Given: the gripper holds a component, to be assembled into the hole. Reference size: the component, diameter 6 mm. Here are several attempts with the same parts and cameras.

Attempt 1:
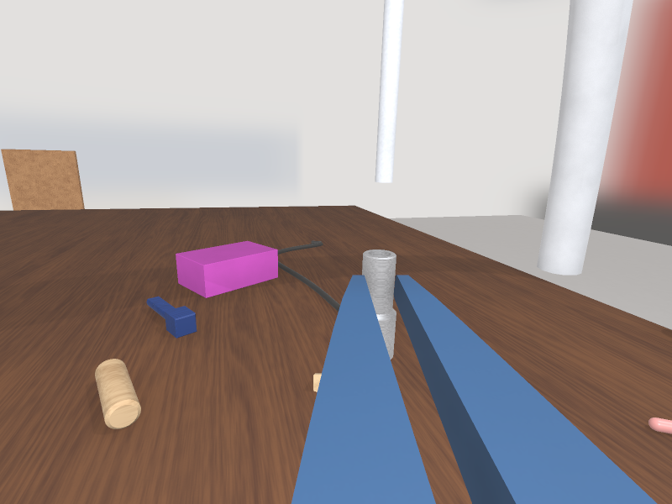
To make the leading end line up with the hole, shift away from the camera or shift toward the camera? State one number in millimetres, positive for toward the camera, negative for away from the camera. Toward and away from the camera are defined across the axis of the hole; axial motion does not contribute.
0.0
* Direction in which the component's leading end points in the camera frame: [-0.03, 0.96, 0.26]
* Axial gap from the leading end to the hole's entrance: 25.4 mm

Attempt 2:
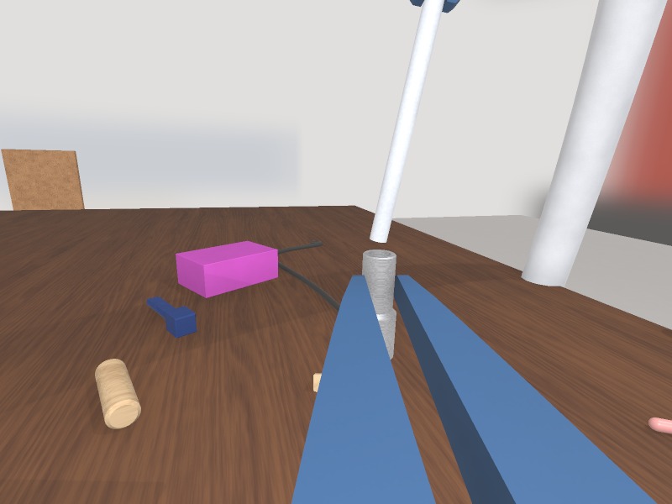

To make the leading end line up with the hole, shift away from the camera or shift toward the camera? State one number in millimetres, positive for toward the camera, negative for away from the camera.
-2.4
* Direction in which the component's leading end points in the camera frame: [-0.19, 0.94, 0.26]
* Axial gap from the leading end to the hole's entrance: 5.5 mm

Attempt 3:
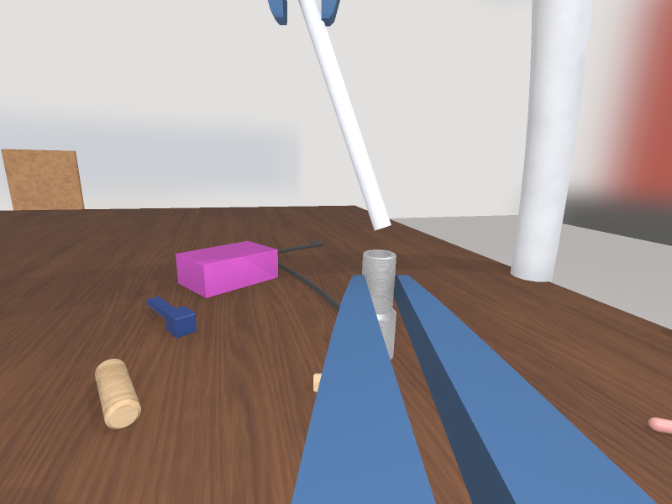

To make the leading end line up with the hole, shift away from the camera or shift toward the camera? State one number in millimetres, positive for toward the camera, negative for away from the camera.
-4.1
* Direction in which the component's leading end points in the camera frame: [0.32, 0.95, 0.01]
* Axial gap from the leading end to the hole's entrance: 10.2 mm

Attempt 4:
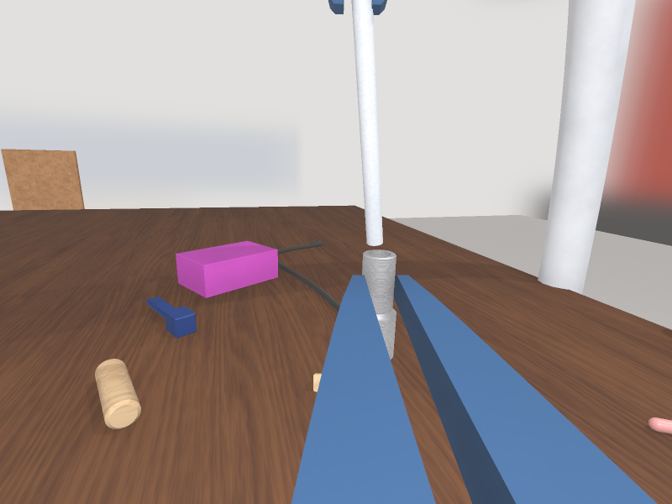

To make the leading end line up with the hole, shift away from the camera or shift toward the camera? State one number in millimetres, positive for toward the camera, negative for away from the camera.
5.1
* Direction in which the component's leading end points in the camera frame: [0.09, 0.91, 0.41]
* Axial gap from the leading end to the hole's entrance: 2.7 mm

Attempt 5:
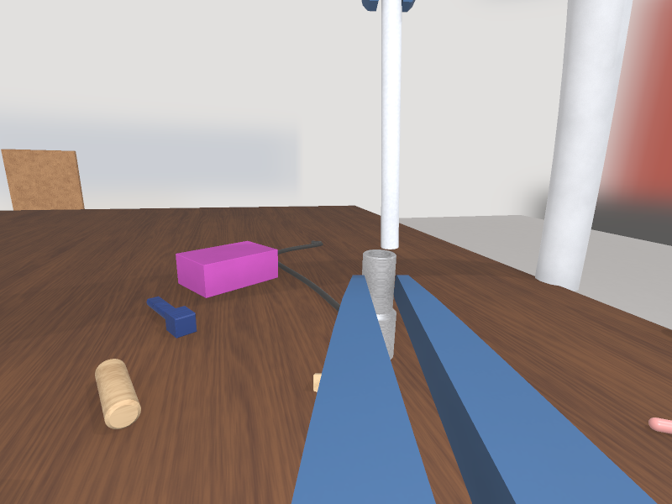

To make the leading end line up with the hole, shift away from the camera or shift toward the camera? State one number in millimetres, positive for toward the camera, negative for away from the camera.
-2.6
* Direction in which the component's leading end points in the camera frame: [0.03, 0.96, 0.27]
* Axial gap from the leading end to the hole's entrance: 3.3 mm

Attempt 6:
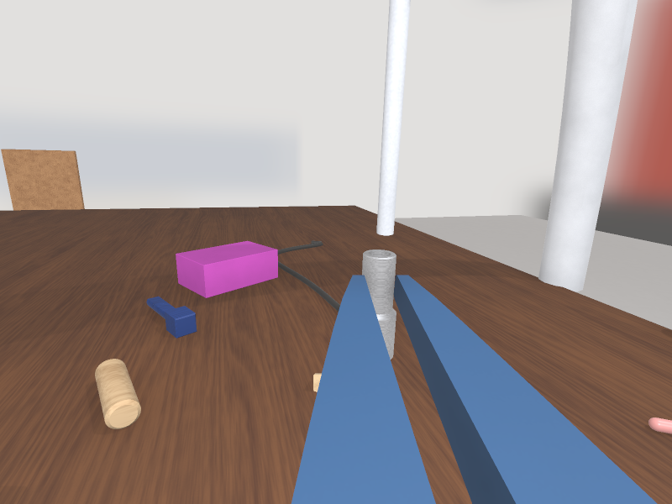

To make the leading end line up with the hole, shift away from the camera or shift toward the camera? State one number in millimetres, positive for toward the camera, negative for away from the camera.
0.7
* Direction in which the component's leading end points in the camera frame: [-0.02, 0.93, 0.35]
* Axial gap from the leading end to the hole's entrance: 7.5 mm

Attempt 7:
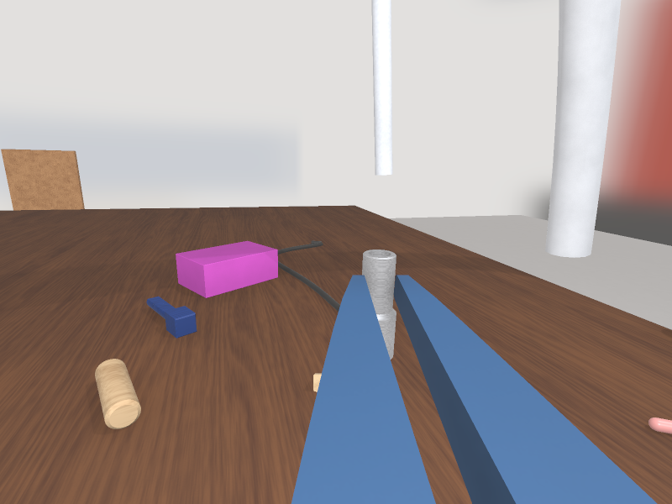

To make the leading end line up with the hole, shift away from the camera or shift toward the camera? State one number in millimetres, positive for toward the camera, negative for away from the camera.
3.0
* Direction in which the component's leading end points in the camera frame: [0.05, 0.96, 0.26]
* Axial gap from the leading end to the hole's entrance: 27.8 mm

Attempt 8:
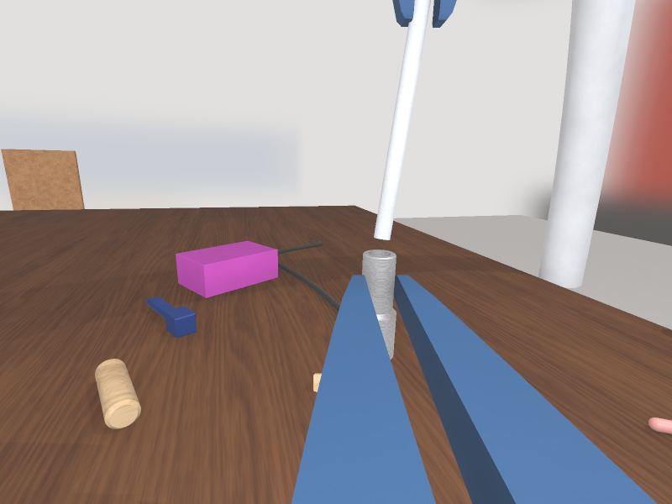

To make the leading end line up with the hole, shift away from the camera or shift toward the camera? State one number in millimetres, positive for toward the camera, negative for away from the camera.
4.3
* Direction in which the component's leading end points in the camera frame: [-0.15, 0.98, 0.17]
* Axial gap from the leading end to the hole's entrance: 4.6 mm
